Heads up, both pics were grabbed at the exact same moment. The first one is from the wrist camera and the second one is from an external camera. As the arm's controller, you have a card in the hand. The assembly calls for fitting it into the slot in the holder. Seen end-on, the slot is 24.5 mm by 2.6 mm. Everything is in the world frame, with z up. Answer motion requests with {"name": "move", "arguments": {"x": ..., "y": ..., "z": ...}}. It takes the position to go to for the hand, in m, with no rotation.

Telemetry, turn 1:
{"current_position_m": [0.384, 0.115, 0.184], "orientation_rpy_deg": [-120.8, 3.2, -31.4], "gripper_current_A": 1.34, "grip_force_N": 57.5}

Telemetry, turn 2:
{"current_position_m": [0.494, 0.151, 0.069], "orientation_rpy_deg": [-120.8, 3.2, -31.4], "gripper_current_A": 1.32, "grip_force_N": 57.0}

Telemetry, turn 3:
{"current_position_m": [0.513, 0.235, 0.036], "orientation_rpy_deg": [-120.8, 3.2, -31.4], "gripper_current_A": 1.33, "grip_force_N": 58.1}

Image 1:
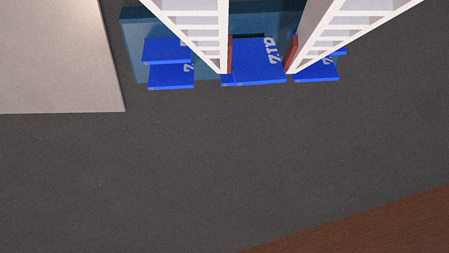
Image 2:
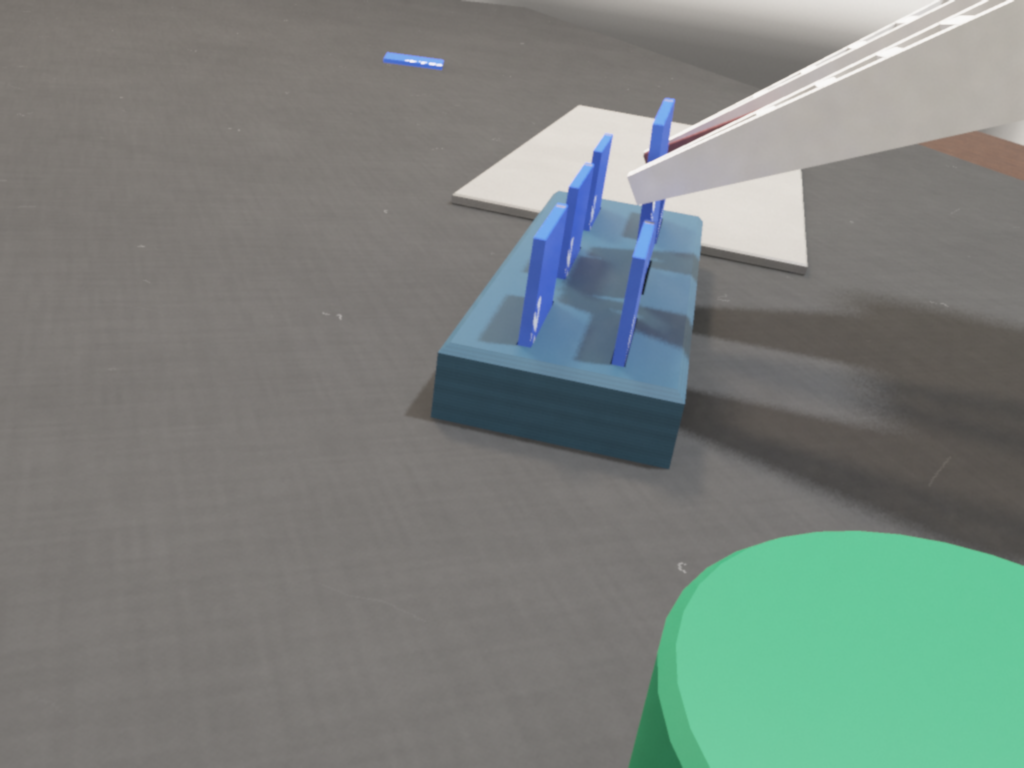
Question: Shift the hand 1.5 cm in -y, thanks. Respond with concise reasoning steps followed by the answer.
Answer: Now at [0.513, 0.235, 0.036]
Move by [0.000, -0.015, 0.000]
x: 0.513 + 0.000 = 0.513
y: 0.235 - 0.015 = 0.220
z: 0.036 + 0.000 = 0.036
Answer: {"name": "move", "arguments": {"x": 0.513, "y": 0.220, "z": 0.036}}

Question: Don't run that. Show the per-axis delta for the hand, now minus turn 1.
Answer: [0.129, 0.120, -0.148]

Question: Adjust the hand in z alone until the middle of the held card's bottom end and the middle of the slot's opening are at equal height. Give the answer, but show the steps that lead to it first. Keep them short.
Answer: Now at [0.513, 0.235, 0.036]
Move by [0.000, 0.000, -0.004]
x: 0.513 + 0.000 = 0.513
y: 0.235 + 0.000 = 0.235
z: 0.036 - 0.004 = 0.032
Answer: {"name": "move", "arguments": {"x": 0.513, "y": 0.235, "z": 0.032}}
